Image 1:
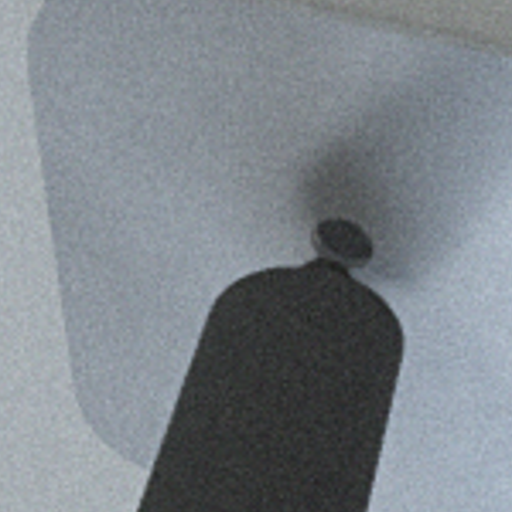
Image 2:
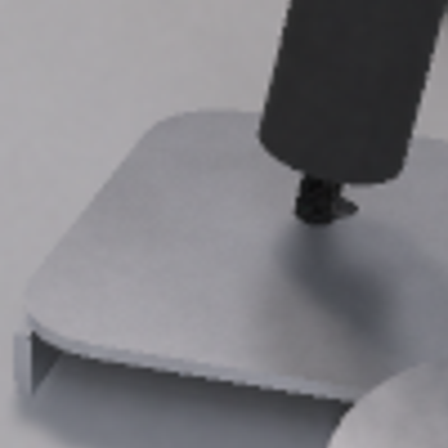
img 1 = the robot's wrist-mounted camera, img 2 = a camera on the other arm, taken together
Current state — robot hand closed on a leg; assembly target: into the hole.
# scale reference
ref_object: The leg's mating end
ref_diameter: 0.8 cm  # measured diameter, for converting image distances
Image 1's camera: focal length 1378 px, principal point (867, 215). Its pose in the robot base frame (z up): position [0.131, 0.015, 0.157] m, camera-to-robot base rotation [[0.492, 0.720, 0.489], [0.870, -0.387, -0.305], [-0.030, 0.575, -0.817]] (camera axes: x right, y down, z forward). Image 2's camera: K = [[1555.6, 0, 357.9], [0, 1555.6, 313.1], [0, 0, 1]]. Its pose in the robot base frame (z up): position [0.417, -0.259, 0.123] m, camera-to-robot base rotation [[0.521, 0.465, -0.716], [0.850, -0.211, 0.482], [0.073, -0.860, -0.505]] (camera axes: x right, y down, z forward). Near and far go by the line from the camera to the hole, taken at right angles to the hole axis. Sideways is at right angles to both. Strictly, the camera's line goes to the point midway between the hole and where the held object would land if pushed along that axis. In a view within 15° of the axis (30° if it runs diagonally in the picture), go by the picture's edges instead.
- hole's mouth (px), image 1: (342, 244)
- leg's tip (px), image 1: (325, 276)
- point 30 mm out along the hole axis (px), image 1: (265, 377)
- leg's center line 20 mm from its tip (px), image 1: (299, 365)
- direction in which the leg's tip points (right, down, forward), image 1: [-0.13, -0.59, 0.80]
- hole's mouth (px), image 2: (332, 207)
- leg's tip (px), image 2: (313, 216)
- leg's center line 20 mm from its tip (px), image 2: (338, 120)
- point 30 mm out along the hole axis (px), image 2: (343, 56)
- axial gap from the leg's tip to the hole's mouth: 1 mm
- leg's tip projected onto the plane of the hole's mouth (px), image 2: (313, 220)
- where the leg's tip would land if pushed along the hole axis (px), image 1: (326, 273)
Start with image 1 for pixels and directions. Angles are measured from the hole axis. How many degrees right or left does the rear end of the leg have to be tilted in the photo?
8° left.
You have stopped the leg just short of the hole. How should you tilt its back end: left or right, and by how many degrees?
Left, 8°
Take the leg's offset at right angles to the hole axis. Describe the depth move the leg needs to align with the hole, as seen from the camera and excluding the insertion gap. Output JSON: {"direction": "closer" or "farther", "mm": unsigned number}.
{"direction": "closer", "mm": 7}
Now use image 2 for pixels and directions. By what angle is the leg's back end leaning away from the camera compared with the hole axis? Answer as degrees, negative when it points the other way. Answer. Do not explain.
-1
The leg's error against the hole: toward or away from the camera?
Toward
